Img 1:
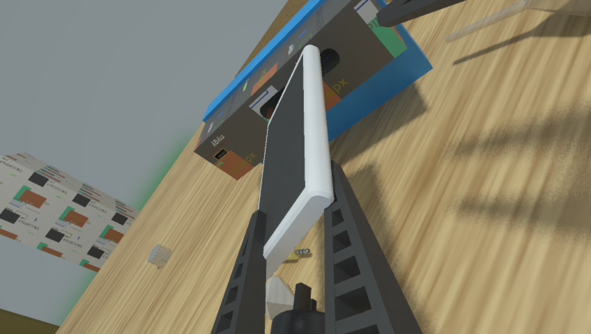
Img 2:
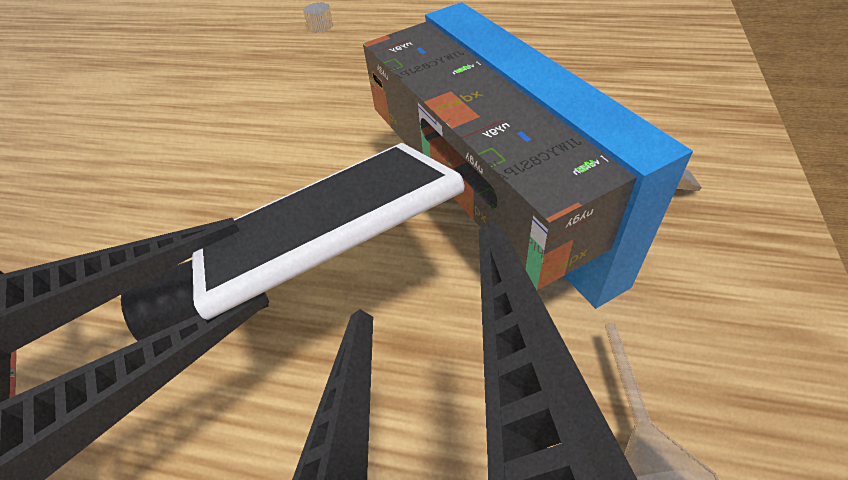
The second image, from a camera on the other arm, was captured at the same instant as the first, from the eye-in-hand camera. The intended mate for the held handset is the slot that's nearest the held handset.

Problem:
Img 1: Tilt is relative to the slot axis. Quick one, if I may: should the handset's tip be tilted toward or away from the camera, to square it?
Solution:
Away
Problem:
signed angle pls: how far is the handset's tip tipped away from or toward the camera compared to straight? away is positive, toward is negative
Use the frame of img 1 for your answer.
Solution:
-1.5°
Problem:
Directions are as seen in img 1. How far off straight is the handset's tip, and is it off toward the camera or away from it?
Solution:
1.5°, toward the camera
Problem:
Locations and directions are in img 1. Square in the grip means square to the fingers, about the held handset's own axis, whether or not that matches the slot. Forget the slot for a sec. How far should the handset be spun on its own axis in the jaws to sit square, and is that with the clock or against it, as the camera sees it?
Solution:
21.1 degrees with the clock
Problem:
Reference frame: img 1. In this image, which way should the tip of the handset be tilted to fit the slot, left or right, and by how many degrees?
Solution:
Right, 1.9 degrees
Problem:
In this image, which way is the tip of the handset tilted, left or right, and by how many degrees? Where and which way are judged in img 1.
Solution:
Left, 1.9 degrees
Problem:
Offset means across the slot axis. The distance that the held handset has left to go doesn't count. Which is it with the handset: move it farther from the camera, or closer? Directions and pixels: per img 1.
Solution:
Move it farther from the camera, 4.2 mm.
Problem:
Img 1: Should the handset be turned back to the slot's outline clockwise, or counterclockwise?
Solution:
clockwise
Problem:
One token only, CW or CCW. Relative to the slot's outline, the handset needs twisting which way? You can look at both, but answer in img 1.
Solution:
CW
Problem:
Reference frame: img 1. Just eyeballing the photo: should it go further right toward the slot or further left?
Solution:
It should go further right.
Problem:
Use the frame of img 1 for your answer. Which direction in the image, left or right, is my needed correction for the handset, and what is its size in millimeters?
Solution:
Right, 3.4 mm
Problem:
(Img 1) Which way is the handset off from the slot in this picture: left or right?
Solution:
left
